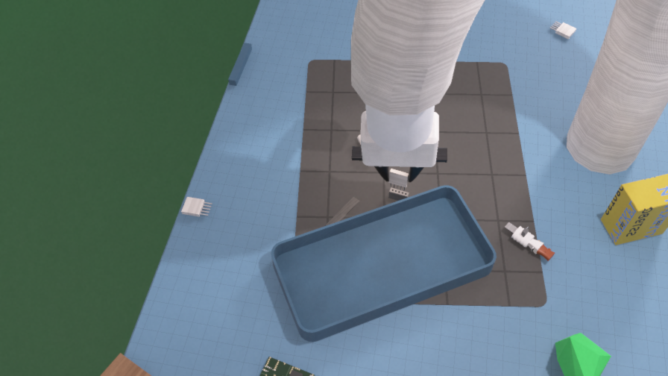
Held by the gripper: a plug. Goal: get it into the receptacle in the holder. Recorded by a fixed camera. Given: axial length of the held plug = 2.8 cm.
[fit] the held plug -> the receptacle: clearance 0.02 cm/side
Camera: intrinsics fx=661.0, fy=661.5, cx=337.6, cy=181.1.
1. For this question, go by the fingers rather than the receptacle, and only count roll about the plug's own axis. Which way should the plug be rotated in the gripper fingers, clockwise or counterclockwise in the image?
Counterclockwise

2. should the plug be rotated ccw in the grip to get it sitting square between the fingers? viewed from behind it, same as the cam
yes

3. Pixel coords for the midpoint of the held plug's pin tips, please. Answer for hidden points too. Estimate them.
(397, 188)

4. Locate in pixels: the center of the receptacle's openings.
(399, 191)

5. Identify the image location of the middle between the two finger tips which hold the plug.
(398, 177)

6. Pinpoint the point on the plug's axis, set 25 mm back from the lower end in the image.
(399, 174)

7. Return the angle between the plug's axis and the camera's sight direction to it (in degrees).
35°

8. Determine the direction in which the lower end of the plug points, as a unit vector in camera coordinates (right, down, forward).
[0.00, 0.58, 0.82]

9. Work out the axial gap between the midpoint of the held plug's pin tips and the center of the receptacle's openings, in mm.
5.0 mm

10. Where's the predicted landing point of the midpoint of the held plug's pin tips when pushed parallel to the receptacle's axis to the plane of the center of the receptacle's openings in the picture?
(397, 191)

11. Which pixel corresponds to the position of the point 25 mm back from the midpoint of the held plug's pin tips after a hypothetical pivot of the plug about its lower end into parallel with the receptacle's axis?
(399, 174)
